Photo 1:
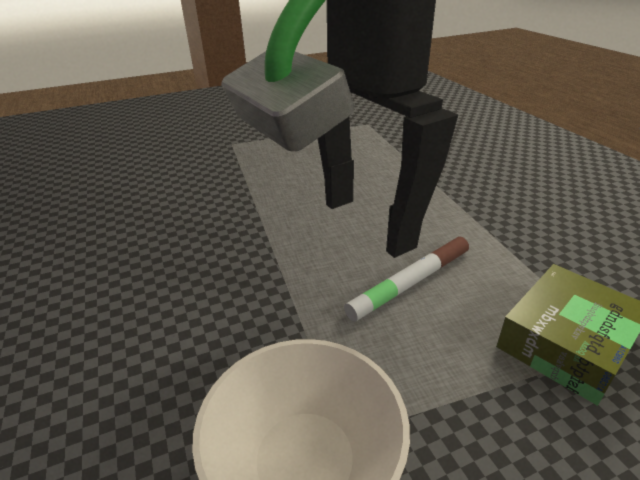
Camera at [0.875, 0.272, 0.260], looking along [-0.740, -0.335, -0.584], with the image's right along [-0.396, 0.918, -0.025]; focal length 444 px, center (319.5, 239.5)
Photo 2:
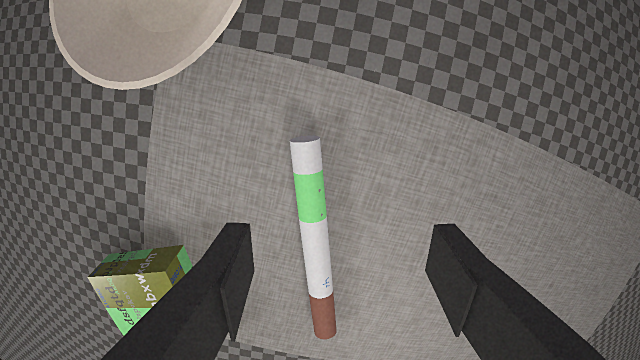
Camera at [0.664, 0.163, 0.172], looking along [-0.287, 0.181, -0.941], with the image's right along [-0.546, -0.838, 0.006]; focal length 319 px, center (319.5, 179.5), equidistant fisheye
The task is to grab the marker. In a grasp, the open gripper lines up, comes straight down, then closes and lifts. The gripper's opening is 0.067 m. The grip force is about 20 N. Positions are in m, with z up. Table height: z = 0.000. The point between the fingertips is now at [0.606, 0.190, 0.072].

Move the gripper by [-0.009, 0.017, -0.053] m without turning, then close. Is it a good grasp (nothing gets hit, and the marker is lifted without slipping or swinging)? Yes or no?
No

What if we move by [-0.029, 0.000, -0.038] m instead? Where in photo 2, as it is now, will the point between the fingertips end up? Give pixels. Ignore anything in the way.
[367, 250]

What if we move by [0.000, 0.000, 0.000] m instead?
[343, 249]
